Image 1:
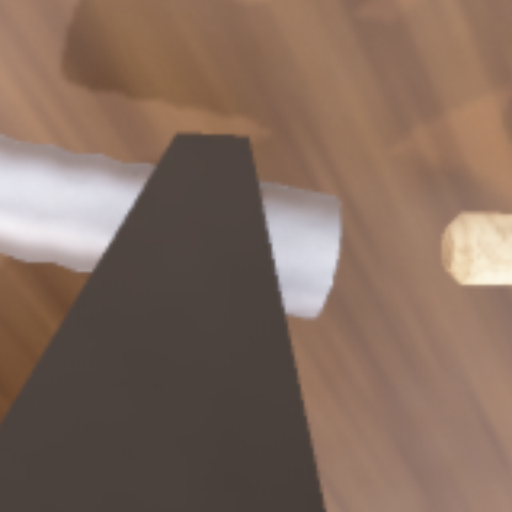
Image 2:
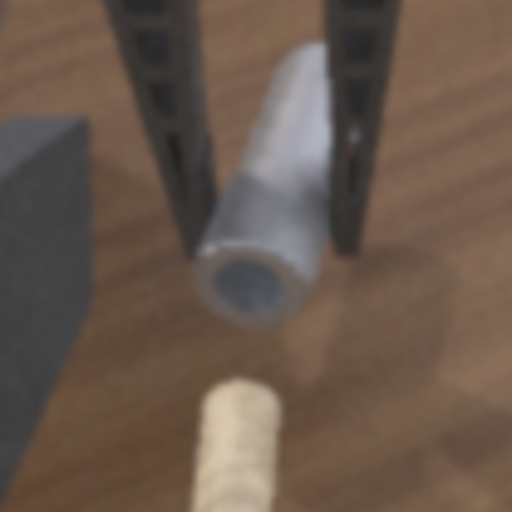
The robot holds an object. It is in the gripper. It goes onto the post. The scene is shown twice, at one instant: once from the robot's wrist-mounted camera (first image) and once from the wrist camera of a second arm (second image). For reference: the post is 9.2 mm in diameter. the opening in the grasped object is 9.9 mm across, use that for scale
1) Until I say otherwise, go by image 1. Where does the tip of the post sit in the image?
[447, 248]
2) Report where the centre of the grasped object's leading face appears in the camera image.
[324, 257]
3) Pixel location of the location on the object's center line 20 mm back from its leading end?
[166, 227]
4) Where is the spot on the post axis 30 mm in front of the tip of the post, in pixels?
[213, 243]
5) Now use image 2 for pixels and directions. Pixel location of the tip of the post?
[242, 395]
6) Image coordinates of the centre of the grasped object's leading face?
[249, 287]
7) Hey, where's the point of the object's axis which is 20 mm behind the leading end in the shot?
[285, 188]
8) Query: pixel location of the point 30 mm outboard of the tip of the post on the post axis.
[257, 232]
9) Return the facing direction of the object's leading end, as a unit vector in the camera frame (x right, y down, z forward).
[-0.17, 0.55, -0.82]
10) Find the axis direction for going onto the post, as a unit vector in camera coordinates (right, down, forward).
[0.01, 0.57, -0.82]
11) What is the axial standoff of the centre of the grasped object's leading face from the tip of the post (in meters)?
0.0163
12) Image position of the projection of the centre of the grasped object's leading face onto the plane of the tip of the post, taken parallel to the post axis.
[241, 379]
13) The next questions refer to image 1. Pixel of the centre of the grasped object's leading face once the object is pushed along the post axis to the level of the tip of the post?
[453, 260]
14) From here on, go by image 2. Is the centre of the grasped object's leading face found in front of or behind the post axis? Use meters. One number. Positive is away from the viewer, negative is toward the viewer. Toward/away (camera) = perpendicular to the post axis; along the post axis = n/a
-0.0029
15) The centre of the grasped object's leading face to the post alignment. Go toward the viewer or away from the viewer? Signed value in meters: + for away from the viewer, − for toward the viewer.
0.0029
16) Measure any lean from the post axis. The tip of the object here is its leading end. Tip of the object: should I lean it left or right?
Right.
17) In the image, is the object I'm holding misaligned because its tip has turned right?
No
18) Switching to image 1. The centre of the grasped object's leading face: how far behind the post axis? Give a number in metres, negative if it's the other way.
-0.0025
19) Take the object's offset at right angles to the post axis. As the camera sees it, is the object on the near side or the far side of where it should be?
the near side
